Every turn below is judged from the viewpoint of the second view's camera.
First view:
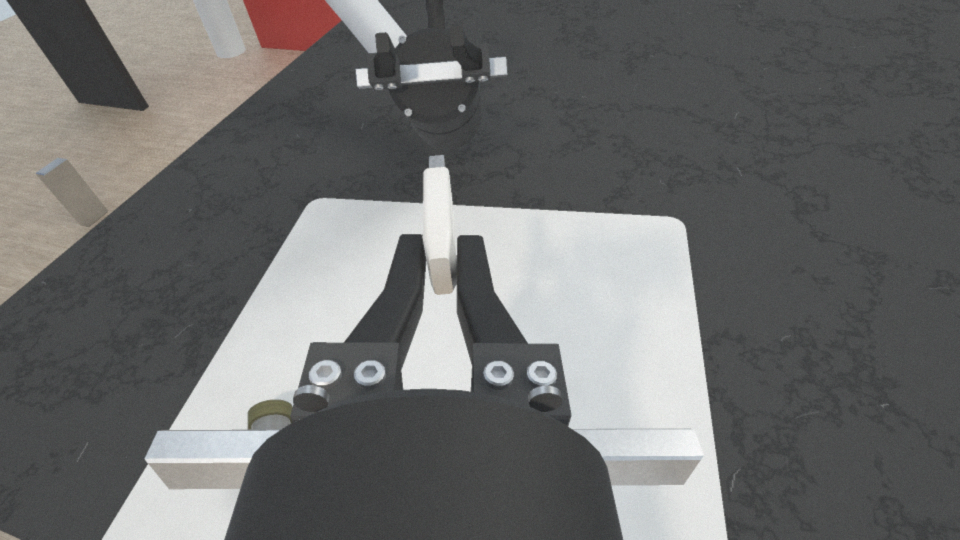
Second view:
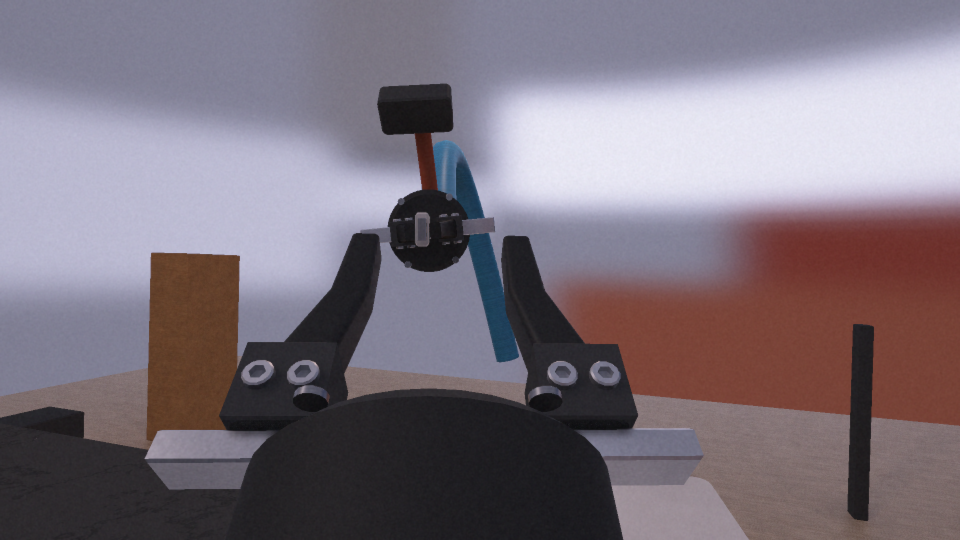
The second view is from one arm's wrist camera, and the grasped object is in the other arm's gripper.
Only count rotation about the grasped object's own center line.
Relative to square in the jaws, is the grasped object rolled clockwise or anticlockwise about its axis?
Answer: Clockwise
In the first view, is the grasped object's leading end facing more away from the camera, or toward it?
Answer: Away
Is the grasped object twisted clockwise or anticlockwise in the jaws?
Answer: Clockwise
